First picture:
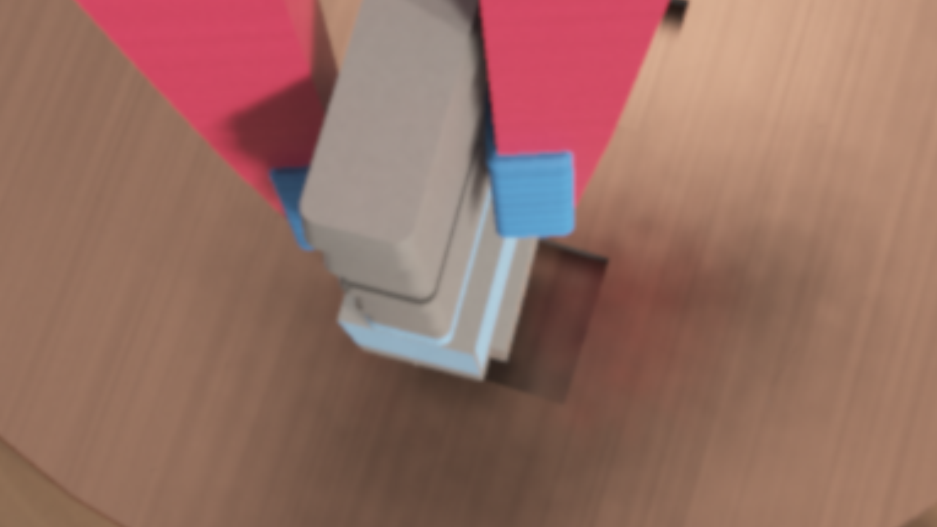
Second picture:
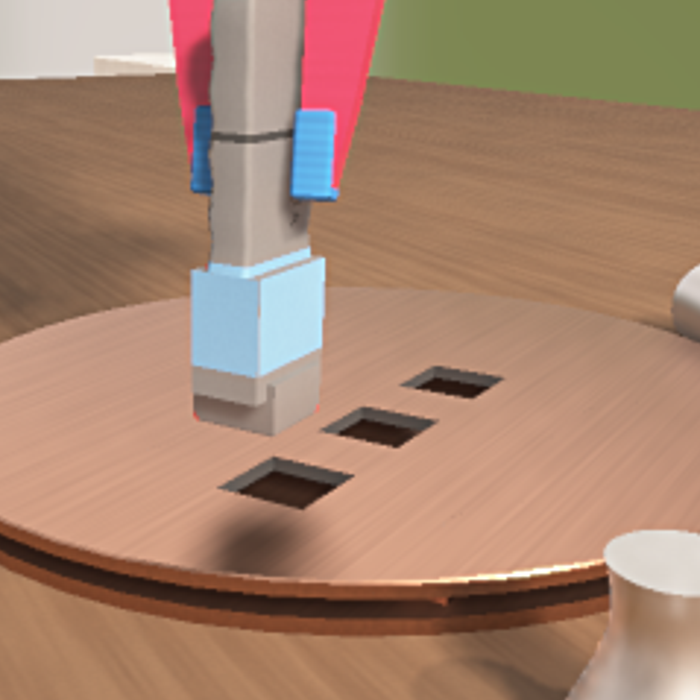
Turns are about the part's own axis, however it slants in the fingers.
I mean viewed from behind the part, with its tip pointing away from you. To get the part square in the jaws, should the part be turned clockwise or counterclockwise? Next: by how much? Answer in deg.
Counterclockwise, 18°
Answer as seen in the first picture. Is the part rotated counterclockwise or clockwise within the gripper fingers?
Clockwise
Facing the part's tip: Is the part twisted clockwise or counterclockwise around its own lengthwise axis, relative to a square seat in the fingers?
Counterclockwise
